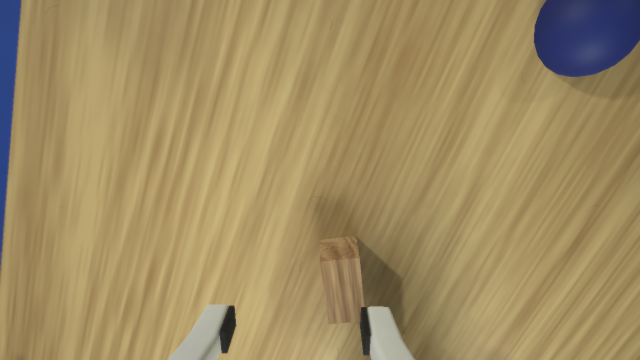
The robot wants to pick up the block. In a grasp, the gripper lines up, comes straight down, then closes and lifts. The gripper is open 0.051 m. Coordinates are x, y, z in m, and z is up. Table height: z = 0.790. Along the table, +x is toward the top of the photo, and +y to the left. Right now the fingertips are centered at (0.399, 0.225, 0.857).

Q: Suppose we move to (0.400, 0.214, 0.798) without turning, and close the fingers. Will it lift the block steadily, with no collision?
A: No.
